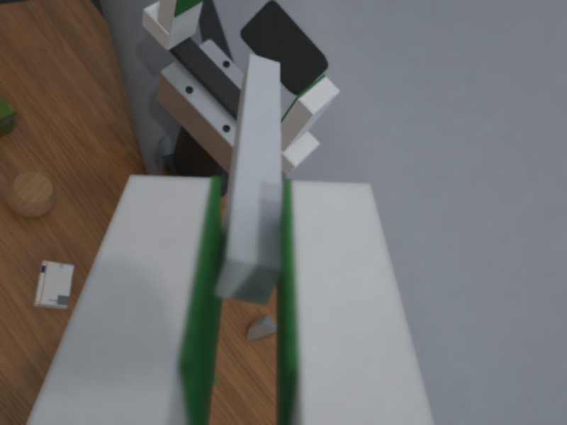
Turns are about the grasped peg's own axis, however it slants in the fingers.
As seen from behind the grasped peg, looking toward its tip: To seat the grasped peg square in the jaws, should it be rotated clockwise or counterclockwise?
Counterclockwise
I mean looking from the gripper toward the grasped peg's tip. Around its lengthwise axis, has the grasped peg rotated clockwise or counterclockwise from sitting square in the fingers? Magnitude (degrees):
Clockwise, 15 degrees
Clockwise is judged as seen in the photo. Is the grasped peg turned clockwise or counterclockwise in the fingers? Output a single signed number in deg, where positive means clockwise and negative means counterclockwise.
15
